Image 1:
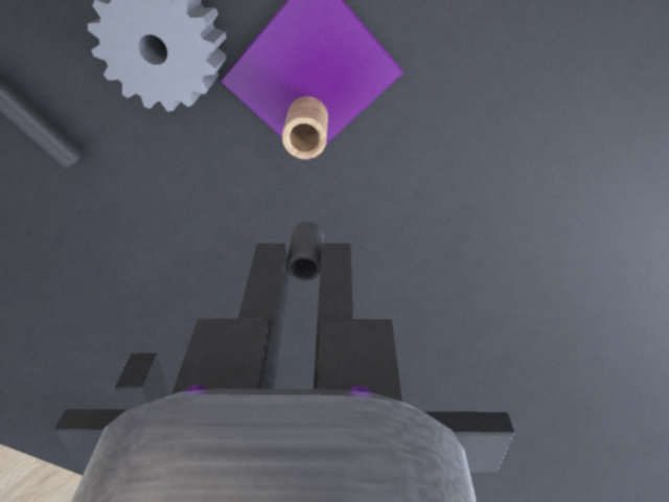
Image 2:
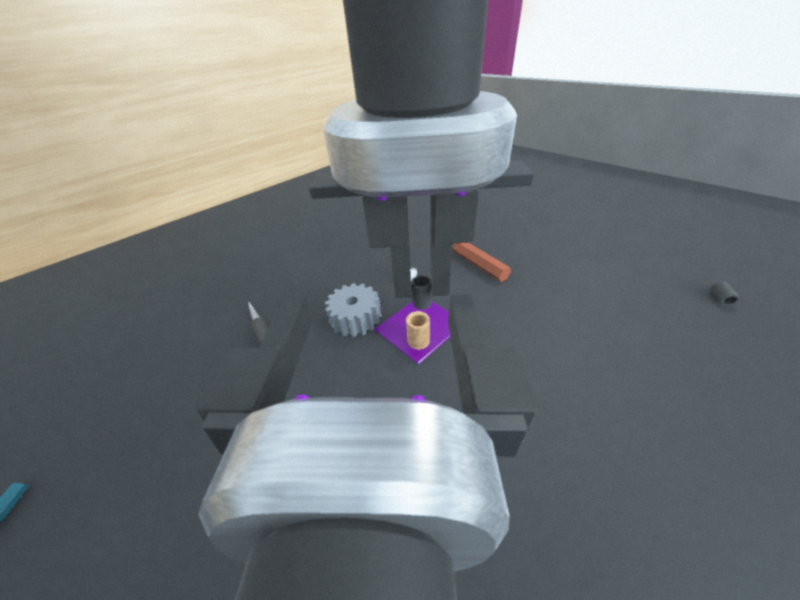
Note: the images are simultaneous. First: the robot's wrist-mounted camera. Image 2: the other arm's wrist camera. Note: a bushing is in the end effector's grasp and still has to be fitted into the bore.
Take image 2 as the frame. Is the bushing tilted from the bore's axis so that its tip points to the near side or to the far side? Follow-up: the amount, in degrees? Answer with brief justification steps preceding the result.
If it were straight, the bushing would be seen about 47° from end-on
It's seen about 44° from end-on
Its tail end leans 47 - 44 = 3° to the near side, so its tip points to the far side
Answer: Far side, 3°

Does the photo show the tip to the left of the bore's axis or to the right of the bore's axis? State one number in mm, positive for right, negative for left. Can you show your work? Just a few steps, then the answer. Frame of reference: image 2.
Tip at (421, 302), bore at (417, 319)
Gap along the axis ≈ 39.6 mm
Pushed straight in, it lands at (422, 340)
Its miss has a component of 4.3 px right
Scale that way ≈ 1.27 px/mm
Offset = 4.3 / 1.27 = 3.4 mm
Answer: +3.4

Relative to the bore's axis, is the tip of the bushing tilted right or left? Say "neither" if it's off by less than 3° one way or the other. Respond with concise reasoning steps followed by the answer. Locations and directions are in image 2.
Tip at (421, 302)
10 mm back along its center line: (421, 292)
If it were straight, that would be at (421, 291)
The difference has a component of 0.1 px left
At about 1.53 px/mm, that's 0.1 / 1.53 = 0.1 mm
Its tail end leans asin(0.1 / 10) = 1° that way, so its tip points right
Answer: neither

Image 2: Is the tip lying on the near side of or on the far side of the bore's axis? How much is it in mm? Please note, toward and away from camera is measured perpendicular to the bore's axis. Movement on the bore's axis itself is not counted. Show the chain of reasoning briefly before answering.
Image 2: tip at (421, 302), bore at (417, 319)
Image 1: tip at (307, 234), bore at (304, 138)
Let g be the gap along the axis, d the offset away from image 2's camera, and s the offset to the right in image 2
s ≈ 3.4 mm
In image 2 it looks 11.2 mm out along the axis: 0.69 g + 0.72 d - 0.01 s = 11.2
In image 1 it looks 35.8 mm out along the axis: 0.4 g - 0.9 d - 0.16 s = 35.8
Solving: g = 39.9 mm, d = -22.6 mm
Answer: Near side, 22.6 mm
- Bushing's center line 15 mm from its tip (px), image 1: (304, 260)
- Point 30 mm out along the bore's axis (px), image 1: (299, 170)
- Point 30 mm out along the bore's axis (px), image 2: (416, 291)
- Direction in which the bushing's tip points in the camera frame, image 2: [0.07, 0.70, 0.71]
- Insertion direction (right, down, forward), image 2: [0.06, 0.74, 0.67]
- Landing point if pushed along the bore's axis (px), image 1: (312, 185)

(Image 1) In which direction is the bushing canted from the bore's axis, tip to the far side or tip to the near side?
Near side

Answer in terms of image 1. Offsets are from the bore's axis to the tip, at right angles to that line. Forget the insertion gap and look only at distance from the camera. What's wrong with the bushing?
Too far from the camera.
